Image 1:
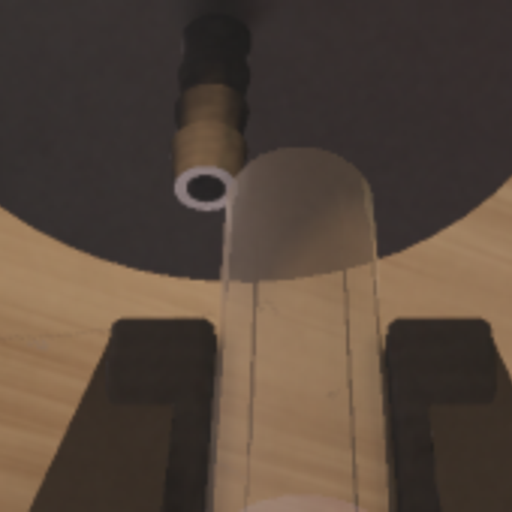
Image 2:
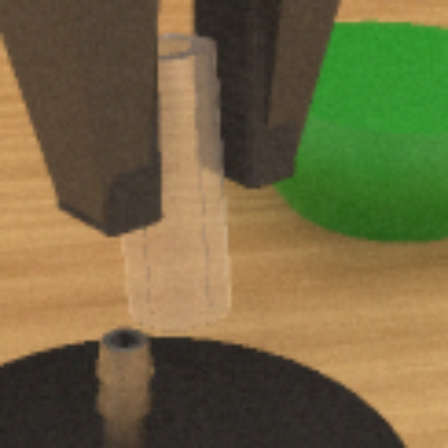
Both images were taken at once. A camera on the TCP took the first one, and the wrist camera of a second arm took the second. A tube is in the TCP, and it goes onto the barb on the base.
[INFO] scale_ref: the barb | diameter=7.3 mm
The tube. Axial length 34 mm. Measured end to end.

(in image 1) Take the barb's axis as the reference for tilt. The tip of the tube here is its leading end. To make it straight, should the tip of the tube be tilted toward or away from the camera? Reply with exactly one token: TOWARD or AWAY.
TOWARD
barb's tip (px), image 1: x=206, y=188
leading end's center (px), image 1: x=299, y=204
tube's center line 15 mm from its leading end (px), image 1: x=300, y=335
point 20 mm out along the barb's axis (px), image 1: x=191, y=392
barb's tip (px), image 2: x=125, y=339
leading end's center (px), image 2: x=180, y=310
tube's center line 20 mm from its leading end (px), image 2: x=169, y=160
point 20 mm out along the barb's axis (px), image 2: x=125, y=194
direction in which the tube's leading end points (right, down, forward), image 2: [0.04, 0.94, 0.35]
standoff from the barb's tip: 1 mm
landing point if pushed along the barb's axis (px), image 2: x=180, y=320
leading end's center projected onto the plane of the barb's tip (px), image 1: x=299, y=191
